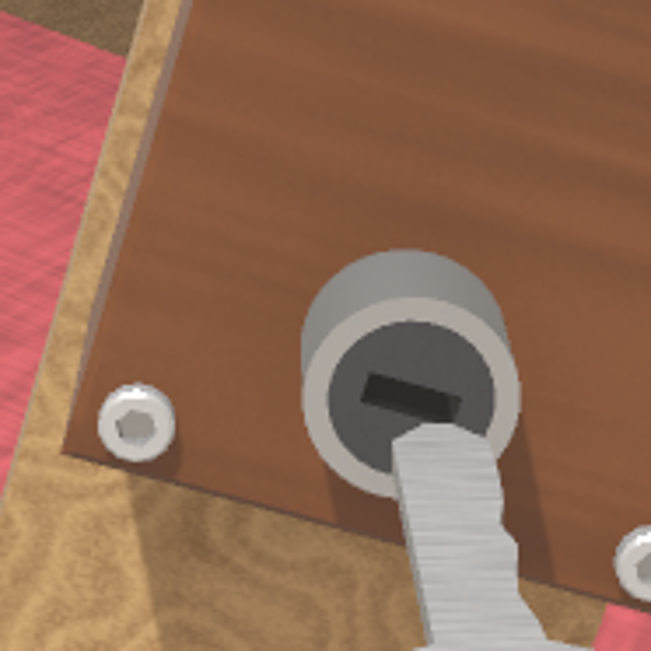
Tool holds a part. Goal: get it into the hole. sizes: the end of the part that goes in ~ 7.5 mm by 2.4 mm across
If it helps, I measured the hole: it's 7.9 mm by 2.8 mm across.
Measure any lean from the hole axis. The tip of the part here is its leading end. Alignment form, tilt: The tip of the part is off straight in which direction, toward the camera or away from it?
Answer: The tip is off straight by 1.9° toward the camera.

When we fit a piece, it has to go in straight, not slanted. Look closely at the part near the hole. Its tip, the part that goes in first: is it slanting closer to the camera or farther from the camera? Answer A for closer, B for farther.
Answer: A

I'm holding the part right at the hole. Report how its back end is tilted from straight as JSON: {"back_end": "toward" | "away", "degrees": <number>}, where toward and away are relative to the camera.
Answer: {"back_end": "away", "degrees": 1.9}

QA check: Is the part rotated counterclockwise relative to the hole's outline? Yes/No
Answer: Yes

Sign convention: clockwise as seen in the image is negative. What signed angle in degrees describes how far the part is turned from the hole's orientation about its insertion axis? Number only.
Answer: 16.5

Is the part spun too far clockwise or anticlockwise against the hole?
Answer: anticlockwise

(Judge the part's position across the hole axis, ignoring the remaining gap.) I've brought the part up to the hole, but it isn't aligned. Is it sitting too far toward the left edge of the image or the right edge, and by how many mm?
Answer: The right edge, 1.5 mm

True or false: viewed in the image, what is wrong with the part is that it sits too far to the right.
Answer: True

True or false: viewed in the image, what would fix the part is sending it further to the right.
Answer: False

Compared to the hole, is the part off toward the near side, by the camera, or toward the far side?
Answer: Toward the far side, 0.8 mm.

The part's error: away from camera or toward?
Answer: Away from the camera.

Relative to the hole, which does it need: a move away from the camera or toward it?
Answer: toward

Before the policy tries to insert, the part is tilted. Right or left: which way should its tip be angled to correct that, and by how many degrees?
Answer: Right, 2.1 degrees

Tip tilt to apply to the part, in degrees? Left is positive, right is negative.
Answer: -2.1°
